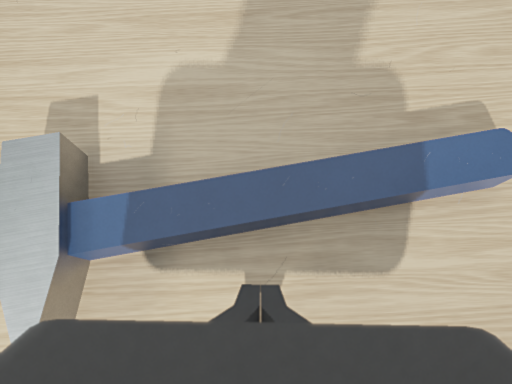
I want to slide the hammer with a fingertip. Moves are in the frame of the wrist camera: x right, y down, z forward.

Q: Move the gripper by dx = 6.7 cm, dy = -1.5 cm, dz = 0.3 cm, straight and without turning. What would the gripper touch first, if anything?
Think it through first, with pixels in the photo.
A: Path of the gripper's tip: [260, 304] to [417, 268]
Height above the table: 1.5 cm to 1.6 cm
Nothing is in the way.
Answer: Nothing

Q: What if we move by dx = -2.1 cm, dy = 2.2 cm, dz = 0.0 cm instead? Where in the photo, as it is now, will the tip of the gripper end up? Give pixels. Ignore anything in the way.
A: [208, 357]
